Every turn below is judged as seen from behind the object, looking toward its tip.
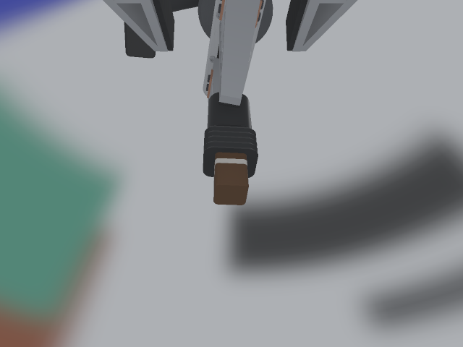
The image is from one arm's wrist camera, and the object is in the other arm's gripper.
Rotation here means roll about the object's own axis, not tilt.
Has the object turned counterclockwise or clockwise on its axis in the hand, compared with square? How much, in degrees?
clockwise, 6°
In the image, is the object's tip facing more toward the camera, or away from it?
toward
